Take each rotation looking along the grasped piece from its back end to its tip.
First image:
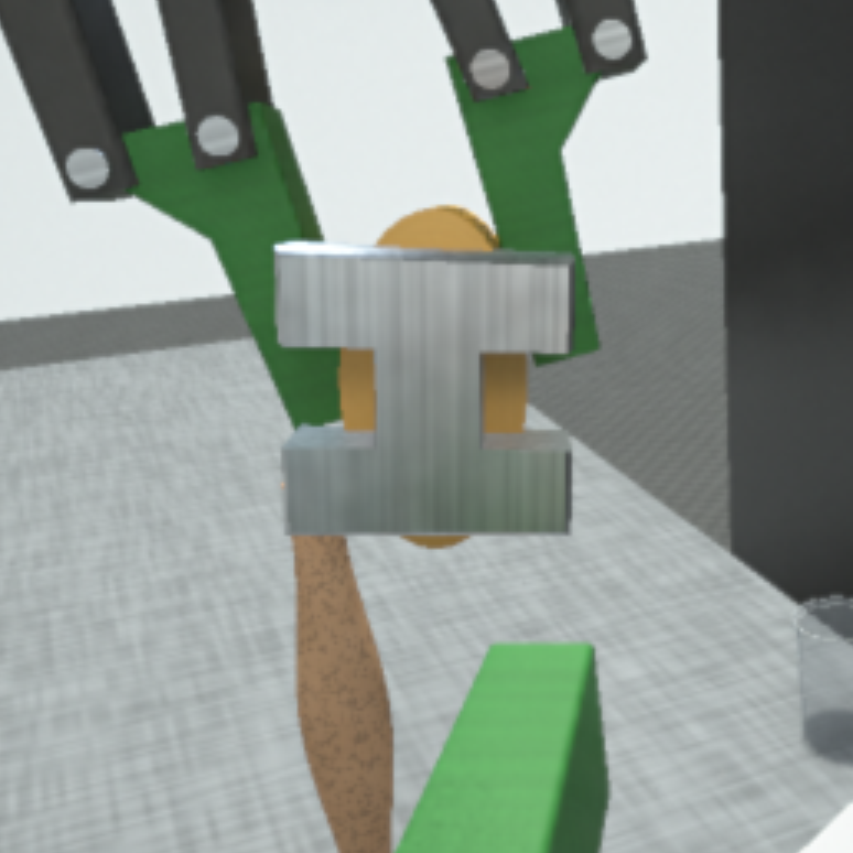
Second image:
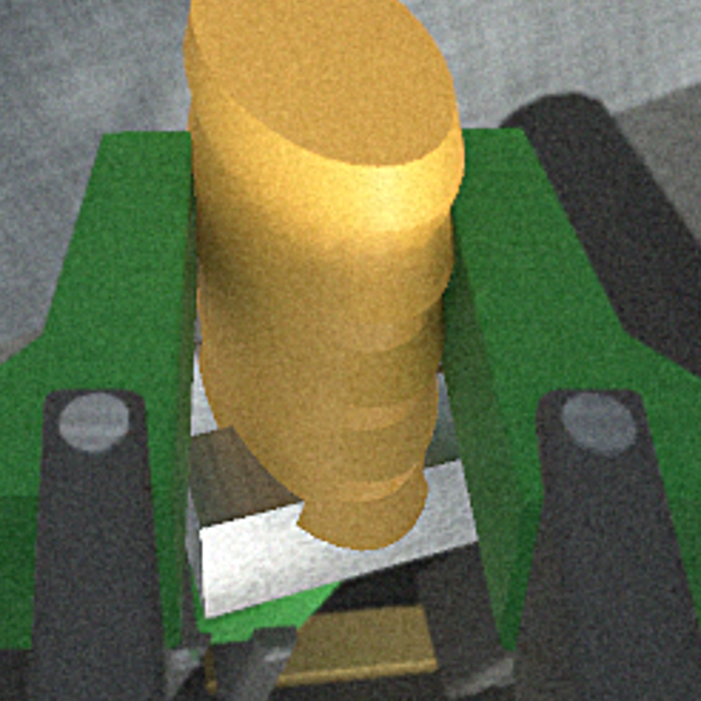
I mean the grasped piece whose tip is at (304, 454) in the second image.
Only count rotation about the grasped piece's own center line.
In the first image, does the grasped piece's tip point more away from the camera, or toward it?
Toward
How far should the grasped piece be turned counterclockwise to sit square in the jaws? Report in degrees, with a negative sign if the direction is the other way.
-17
